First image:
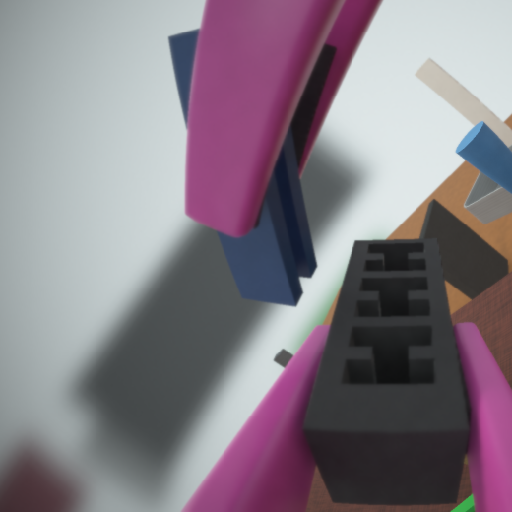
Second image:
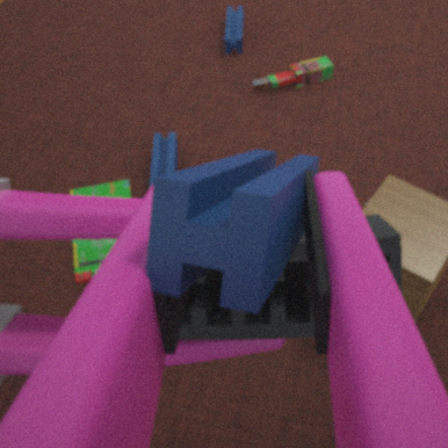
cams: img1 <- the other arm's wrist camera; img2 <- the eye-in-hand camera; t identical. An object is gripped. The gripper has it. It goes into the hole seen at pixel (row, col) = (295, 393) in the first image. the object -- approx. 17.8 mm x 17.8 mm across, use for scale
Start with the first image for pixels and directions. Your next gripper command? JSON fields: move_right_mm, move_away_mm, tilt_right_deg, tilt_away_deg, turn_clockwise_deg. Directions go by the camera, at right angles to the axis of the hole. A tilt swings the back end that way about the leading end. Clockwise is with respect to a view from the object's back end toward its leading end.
{"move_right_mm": 31.8, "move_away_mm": -11.5, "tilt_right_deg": 3, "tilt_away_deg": 10, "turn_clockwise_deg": -9}

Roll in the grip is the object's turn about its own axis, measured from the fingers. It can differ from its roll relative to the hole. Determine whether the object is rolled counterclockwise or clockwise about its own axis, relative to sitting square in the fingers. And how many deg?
8° clockwise

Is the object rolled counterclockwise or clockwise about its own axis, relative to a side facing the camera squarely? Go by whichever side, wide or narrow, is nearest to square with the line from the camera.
clockwise
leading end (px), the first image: [280, 282]
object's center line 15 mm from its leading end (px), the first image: [268, 240]
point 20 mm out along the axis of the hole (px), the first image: [389, 229]
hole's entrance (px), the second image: [277, 294]
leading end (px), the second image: [284, 184]
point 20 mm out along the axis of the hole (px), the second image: [277, 319]
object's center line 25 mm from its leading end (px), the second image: [267, 197]
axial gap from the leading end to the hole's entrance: 2.4 mm
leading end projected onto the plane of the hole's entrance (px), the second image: [284, 183]
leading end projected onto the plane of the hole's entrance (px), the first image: [281, 288]
